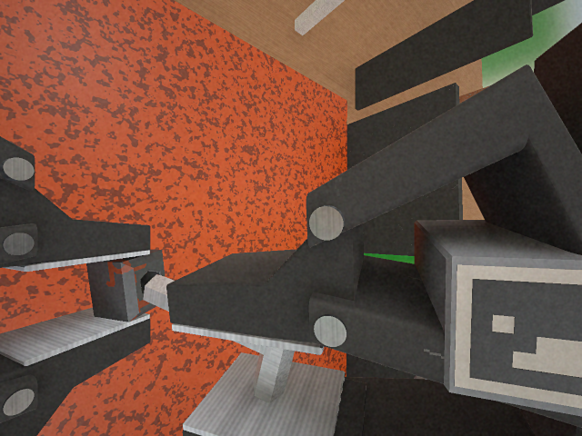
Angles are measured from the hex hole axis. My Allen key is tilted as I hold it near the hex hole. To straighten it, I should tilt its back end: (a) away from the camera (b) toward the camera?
b

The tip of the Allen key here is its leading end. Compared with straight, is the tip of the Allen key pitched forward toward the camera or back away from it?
The tip is pitched forward toward the camera.

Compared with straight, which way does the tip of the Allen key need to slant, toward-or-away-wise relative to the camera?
Away from the camera

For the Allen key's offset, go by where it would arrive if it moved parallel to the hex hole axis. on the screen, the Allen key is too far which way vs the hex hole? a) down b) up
a

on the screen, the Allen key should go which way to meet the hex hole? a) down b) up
b

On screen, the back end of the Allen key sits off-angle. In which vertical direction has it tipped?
Down

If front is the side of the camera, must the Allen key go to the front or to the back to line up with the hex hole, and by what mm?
To the back, 11 mm.
